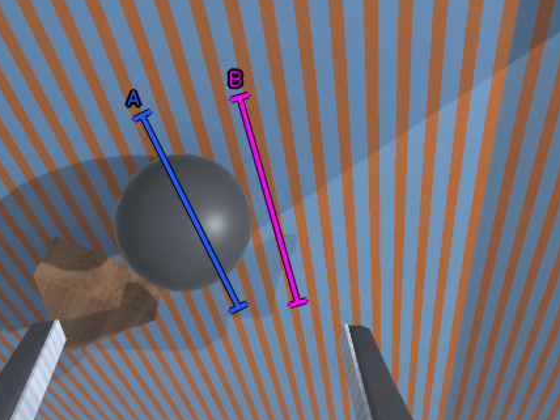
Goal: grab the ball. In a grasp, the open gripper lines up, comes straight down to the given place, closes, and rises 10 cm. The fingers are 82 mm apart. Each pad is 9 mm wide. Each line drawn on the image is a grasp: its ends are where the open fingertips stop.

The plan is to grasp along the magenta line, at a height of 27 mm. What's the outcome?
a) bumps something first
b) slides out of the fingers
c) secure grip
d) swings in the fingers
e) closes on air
e
